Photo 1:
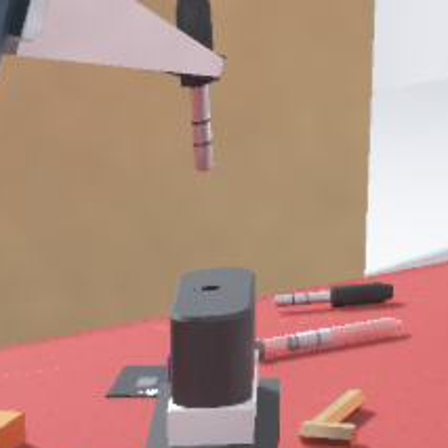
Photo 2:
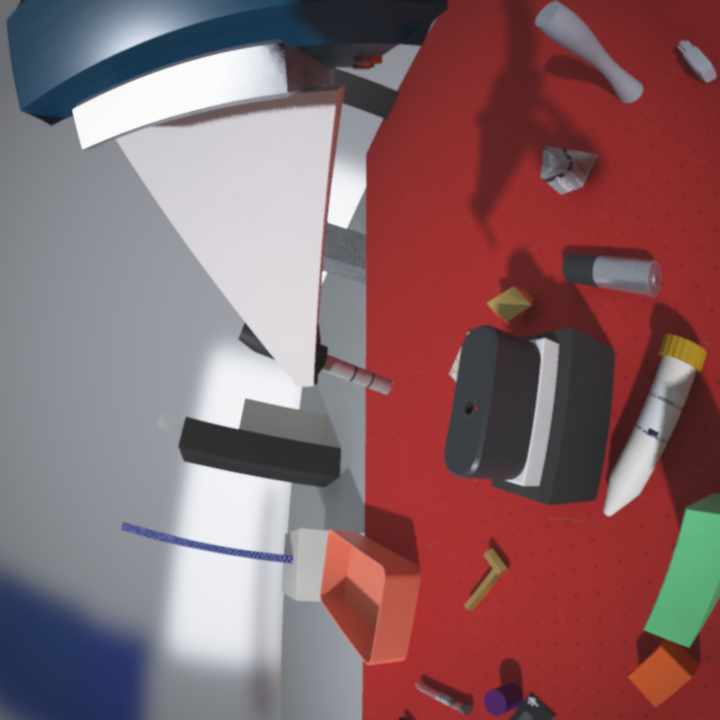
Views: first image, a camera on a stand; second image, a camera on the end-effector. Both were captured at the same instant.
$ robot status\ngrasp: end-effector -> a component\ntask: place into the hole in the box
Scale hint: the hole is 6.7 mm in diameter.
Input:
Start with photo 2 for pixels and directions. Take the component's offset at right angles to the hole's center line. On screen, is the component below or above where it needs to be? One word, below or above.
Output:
above
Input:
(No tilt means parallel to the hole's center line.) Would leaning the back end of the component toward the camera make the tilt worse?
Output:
Yes
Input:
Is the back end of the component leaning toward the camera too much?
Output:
Yes
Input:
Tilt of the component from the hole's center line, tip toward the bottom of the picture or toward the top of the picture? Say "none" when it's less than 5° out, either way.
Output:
down
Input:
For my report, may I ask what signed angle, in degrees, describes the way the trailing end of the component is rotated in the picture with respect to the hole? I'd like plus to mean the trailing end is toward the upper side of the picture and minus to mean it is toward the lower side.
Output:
+7.7°
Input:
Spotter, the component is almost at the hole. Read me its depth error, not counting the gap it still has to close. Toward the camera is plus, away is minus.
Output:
+2 mm
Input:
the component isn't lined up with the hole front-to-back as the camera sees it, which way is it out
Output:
forward, toward the camera
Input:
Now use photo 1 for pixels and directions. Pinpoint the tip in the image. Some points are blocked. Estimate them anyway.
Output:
(204, 169)
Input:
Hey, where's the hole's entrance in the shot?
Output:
(210, 288)
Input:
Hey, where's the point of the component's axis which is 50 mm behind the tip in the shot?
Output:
(193, 21)
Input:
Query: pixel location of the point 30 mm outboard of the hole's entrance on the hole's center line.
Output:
(209, 203)
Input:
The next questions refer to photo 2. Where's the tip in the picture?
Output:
(389, 387)
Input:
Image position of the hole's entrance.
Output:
(469, 407)
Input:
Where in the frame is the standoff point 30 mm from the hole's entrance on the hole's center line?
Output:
(413, 396)
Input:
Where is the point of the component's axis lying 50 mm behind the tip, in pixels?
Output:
(271, 341)
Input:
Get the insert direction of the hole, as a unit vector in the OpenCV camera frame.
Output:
[0.93, 0.23, 0.30]
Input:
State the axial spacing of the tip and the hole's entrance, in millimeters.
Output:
42 mm
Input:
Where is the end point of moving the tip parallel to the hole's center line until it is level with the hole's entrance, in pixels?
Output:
(472, 405)
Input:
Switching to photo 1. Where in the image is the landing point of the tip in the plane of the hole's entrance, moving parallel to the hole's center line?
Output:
(204, 289)
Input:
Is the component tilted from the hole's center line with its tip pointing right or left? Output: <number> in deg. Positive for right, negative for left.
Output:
3.4
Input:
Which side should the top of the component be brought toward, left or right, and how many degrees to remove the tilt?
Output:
Right, 3.4°
